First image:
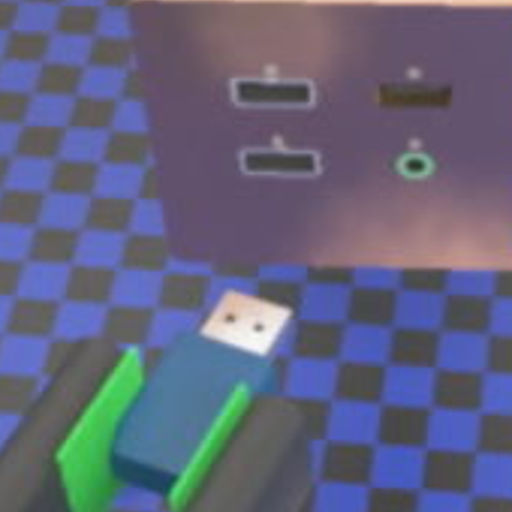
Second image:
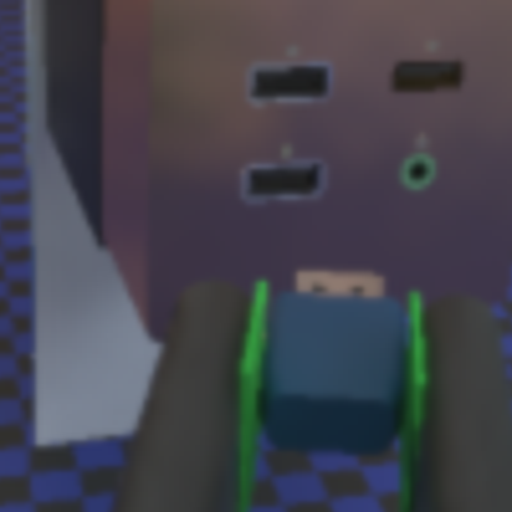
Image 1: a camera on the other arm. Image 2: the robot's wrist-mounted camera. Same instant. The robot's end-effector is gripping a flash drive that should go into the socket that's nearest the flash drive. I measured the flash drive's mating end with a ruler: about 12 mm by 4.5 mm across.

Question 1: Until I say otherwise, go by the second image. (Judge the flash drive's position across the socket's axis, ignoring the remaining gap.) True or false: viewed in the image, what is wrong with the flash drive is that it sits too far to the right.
False

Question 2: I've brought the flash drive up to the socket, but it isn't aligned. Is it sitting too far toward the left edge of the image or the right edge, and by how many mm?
The left edge, 1.4 mm

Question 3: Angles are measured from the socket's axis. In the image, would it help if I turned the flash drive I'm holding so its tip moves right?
No

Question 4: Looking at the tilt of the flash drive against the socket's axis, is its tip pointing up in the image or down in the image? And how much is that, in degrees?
Down, 4°

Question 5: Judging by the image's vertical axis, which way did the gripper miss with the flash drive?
Down

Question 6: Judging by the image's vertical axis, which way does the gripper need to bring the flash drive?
Up

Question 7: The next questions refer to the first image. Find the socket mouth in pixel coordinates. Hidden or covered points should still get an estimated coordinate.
(279, 162)

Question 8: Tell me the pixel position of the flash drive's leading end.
(260, 308)

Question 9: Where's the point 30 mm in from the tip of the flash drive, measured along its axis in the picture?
(177, 438)

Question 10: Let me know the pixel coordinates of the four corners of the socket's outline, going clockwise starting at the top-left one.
(243, 151), (314, 153), (316, 173), (245, 171)

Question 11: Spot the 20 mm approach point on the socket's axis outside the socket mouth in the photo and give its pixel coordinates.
(270, 247)

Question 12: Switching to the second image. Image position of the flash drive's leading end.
(338, 286)

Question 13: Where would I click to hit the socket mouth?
(284, 181)

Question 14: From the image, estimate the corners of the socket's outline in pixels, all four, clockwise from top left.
(248, 169), (321, 164), (319, 192), (246, 198)

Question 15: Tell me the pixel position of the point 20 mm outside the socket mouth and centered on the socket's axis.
(324, 232)

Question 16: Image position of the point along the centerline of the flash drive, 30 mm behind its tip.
(332, 388)

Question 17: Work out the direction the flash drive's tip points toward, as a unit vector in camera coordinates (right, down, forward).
[0.01, -0.34, 0.94]

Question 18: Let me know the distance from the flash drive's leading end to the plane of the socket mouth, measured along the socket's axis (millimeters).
30.3 mm

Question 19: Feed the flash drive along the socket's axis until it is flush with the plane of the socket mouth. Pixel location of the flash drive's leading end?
(276, 203)

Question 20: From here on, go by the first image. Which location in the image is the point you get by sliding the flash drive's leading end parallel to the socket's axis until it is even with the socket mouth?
(275, 177)

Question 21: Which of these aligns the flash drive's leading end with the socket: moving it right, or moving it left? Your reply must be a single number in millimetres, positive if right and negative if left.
0.5
